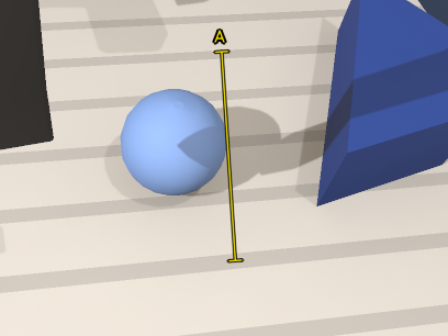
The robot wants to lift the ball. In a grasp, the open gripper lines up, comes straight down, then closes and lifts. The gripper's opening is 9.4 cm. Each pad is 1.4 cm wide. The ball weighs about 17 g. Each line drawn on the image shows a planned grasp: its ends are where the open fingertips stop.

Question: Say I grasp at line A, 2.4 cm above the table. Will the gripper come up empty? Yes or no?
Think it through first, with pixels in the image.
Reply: Open fingertips: (235, 260) and (221, 51)
Way in: clear.
The fingers overlap it by 1.1 cm from their tips.
They meet a corner or a slope.
That's too steep for friction to hold.
Answer: Yes
